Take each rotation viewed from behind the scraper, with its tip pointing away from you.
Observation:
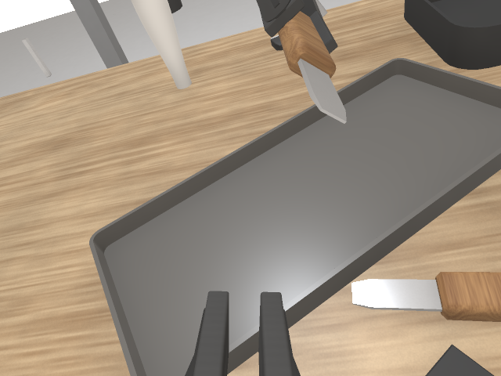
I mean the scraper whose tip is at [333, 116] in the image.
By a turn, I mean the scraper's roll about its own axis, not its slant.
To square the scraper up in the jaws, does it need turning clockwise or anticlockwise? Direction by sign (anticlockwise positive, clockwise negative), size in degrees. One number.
16

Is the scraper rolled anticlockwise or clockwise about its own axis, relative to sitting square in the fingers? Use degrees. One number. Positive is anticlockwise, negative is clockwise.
-16
